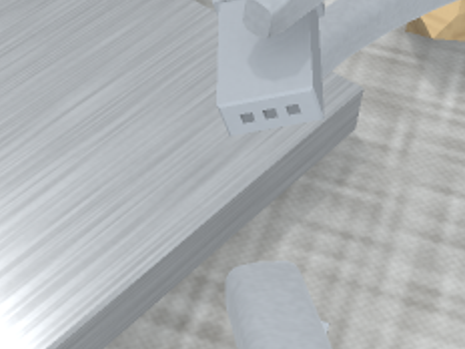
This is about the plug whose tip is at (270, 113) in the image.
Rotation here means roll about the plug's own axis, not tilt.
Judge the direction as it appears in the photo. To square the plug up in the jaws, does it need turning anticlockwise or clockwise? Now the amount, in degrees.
Clockwise, 22°

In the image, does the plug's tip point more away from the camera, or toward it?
Toward
